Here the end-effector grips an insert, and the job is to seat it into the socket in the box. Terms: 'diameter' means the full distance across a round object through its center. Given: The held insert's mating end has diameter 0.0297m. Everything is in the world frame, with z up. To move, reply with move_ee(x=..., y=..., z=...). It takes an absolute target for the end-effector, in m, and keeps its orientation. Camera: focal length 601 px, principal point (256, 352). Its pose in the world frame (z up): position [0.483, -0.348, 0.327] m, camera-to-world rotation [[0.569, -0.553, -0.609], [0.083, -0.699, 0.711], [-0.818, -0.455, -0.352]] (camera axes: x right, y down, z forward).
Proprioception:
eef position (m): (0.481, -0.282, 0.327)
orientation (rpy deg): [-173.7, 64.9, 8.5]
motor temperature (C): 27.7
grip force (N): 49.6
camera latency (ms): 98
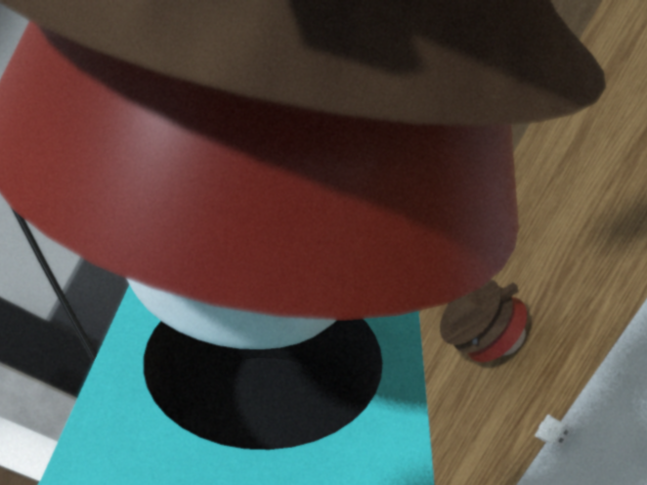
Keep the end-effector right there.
move_ee(x=0.481, y=-0.282, z=0.327)
